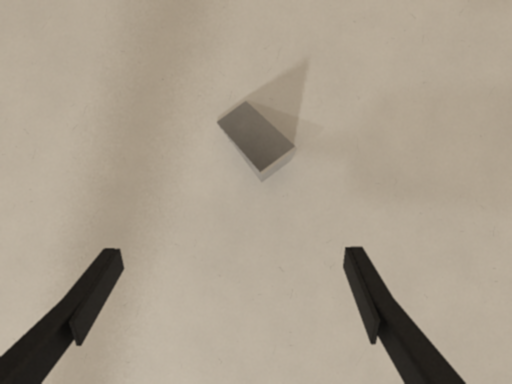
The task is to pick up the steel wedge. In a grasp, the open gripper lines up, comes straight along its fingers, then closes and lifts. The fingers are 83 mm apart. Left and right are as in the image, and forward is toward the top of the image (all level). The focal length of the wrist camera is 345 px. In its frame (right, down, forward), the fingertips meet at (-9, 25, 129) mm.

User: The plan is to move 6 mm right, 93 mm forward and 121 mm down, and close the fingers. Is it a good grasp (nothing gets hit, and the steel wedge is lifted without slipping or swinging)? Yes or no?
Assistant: No

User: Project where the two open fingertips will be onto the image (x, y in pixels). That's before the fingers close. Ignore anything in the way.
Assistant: (198, 115) and (309, 114)
